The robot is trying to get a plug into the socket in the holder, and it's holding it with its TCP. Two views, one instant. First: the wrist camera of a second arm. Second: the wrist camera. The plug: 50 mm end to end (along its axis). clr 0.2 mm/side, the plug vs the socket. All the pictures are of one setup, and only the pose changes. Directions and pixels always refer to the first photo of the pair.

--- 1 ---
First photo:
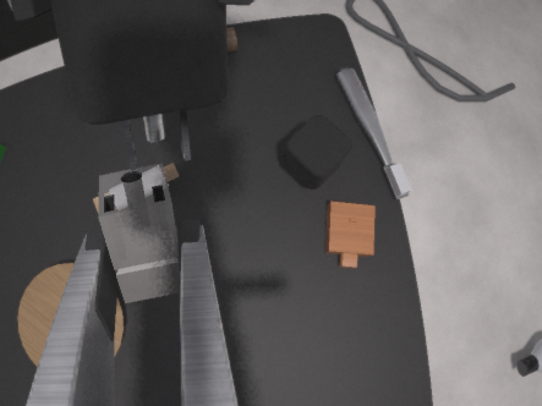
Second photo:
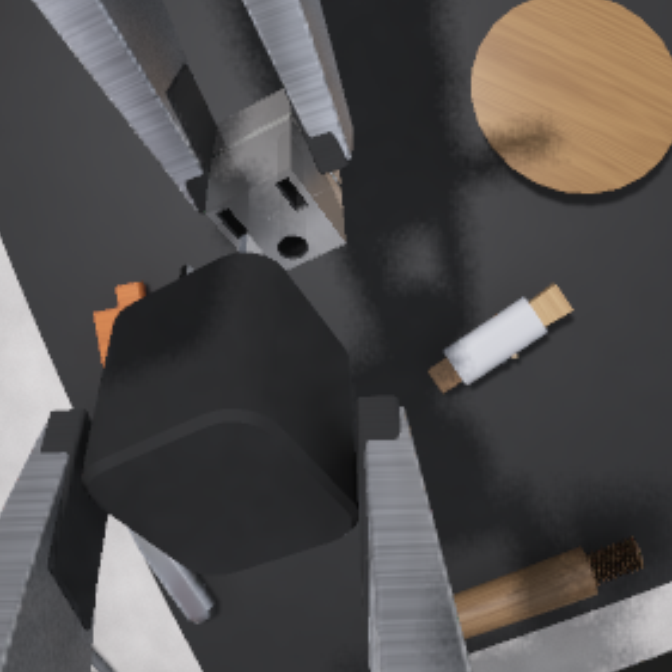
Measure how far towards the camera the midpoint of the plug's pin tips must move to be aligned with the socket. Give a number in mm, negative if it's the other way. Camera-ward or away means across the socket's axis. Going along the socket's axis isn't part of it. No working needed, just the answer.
0
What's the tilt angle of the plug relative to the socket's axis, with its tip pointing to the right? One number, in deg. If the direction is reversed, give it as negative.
0
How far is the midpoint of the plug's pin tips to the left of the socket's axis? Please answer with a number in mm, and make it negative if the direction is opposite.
-8
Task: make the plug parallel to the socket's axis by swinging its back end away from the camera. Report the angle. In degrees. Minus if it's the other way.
3

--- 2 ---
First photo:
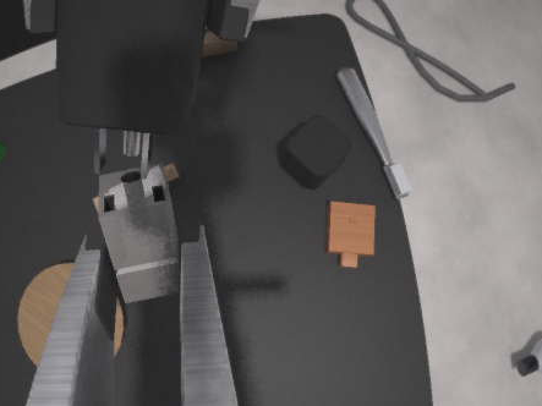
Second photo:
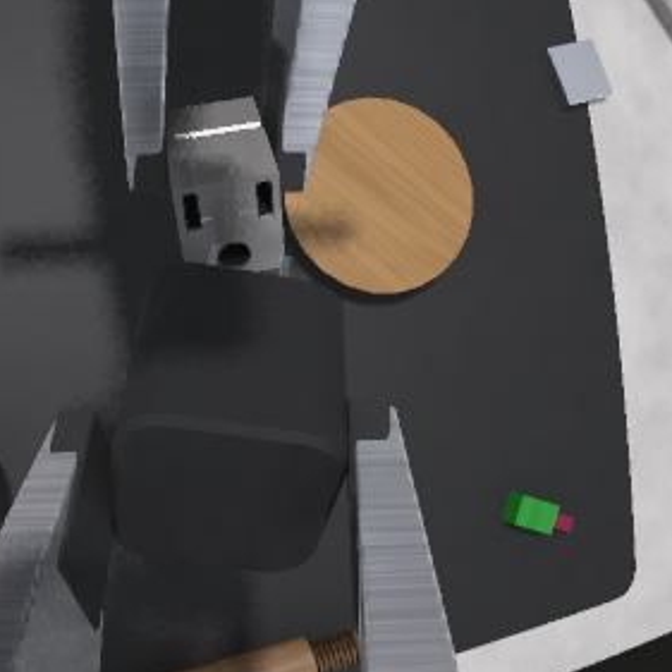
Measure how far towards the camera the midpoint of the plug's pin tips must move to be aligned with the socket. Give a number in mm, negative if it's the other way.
11
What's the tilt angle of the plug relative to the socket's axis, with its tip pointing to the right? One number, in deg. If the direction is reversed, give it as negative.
-12
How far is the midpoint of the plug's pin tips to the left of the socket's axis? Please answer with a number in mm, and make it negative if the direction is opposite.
0

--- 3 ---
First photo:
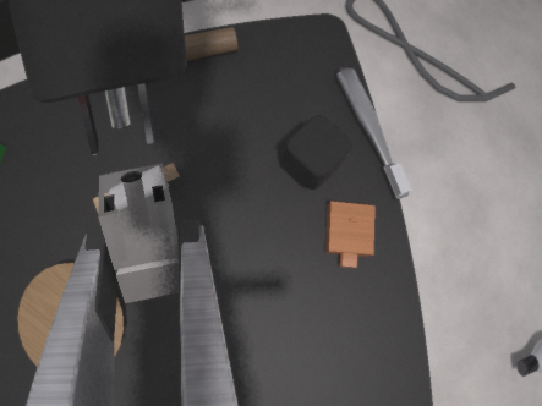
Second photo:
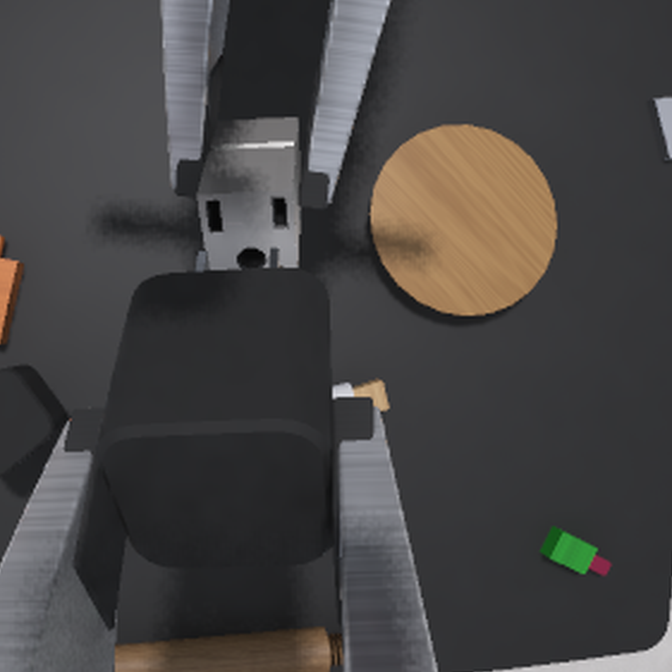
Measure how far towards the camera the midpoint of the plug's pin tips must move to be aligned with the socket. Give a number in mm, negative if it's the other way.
0
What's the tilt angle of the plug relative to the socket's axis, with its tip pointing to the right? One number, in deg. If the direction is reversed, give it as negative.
0
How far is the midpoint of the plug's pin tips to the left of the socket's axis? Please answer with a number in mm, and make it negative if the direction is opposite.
0
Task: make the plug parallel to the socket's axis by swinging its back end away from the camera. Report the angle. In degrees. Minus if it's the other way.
0
